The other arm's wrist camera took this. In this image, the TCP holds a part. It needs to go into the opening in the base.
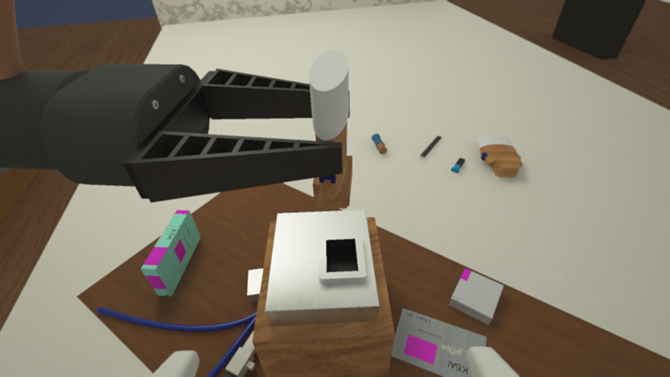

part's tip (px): (334, 195)
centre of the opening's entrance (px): (341, 254)
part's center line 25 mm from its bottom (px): (333, 167)
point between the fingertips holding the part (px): (346, 128)
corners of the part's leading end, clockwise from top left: (323, 184), (348, 185), (346, 208), (319, 207)
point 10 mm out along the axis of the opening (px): (341, 246)
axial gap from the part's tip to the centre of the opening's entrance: 66 mm
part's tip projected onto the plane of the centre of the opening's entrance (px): (336, 254)

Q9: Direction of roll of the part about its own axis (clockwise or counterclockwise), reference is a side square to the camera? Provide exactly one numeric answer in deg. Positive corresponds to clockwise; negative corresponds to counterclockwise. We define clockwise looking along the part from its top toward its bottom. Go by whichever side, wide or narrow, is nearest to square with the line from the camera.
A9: 7

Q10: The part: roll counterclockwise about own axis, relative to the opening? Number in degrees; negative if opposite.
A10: -7

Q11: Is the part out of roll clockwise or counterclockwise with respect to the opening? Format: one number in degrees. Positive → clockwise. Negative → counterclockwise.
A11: 7
